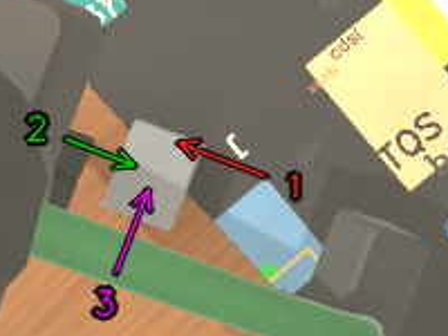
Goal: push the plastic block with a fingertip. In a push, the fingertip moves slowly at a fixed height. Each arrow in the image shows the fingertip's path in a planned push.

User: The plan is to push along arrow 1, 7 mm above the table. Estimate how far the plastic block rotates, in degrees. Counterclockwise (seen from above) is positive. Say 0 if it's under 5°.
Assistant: 26
